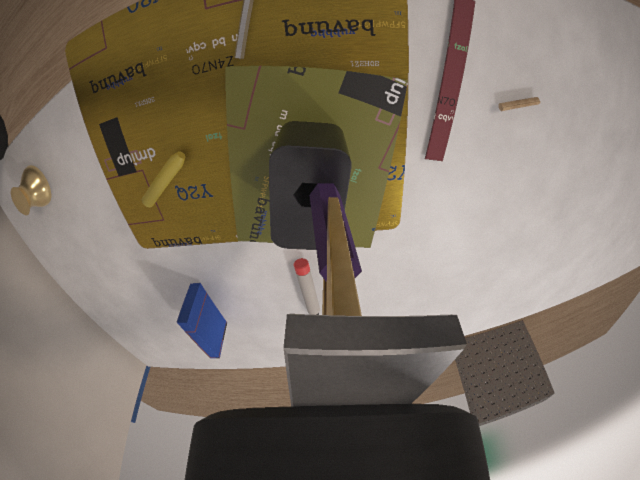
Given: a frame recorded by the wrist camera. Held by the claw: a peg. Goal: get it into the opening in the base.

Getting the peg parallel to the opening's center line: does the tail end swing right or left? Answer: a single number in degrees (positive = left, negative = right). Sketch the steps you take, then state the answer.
Tip at (325, 195)
10 mm back along its center line: (326, 203)
If it were straight, that would be at (325, 203)
The difference has a component of 1.3 px right
At about 1.67 px/mm, that's 1.3 / 1.67 = 0.8 mm
Its tail end leans asin(0.8 / 10) = 5° that way, so its tip points left
Answer: 5

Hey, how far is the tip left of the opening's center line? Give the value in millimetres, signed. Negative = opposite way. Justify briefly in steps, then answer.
Tip at (325, 195), opening at (309, 195)
Gap along the axis ≈ 1.9 mm
Pushed straight in, it lands at (324, 193)
Its miss has a component of 15.1 px right
Scale that way ≈ 1.57 px/mm
Offset = 15.1 / 1.57 = 9.6 mm
Answer: -9.6

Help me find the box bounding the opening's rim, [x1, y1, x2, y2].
[294, 183, 325, 207]

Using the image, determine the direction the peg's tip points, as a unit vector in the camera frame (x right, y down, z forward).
[-0.11, -0.61, 0.78]

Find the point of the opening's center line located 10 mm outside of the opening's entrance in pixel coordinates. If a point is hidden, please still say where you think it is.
(309, 204)
